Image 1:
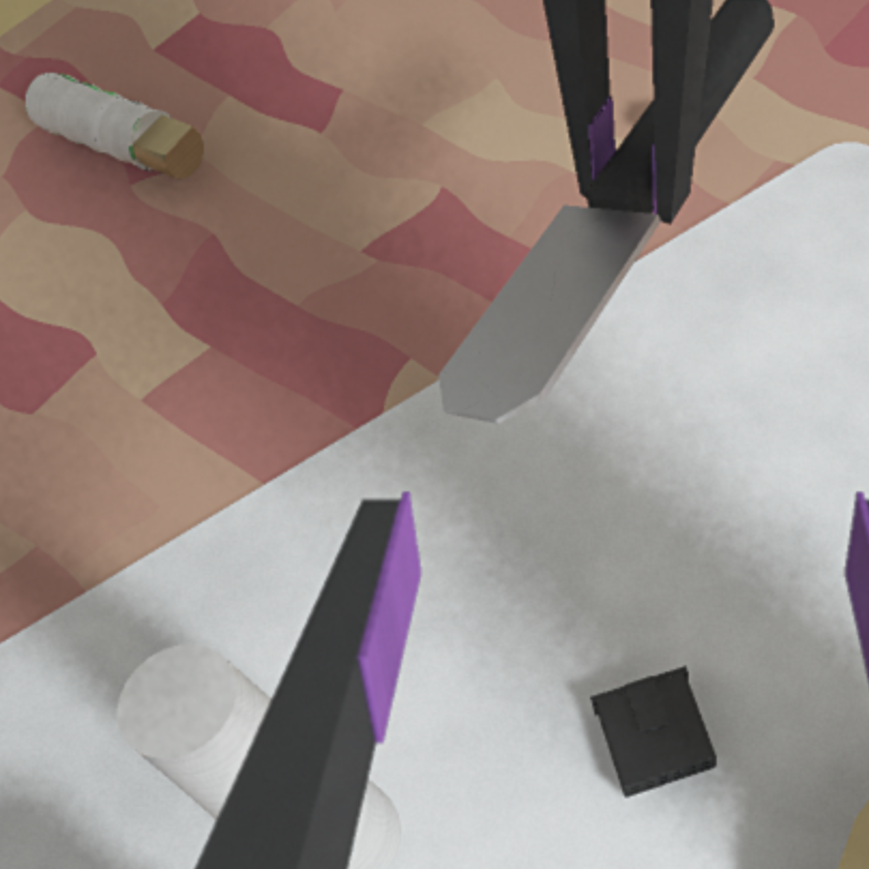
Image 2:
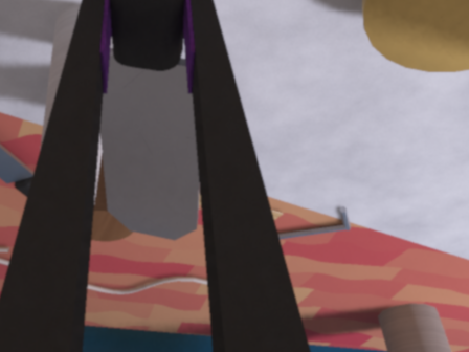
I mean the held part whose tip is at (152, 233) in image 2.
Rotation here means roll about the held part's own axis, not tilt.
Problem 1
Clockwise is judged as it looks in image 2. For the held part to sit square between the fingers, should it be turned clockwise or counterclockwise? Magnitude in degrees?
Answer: 13° counterclockwise
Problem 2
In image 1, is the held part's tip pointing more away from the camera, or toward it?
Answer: Toward
